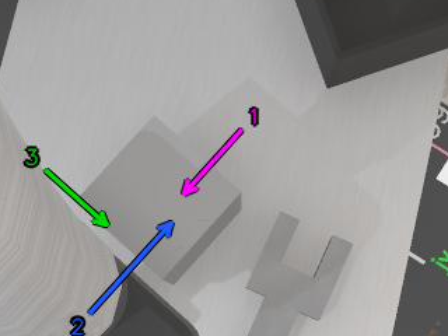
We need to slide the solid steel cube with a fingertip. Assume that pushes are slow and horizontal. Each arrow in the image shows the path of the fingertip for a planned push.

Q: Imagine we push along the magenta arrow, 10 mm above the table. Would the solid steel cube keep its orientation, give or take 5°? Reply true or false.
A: true
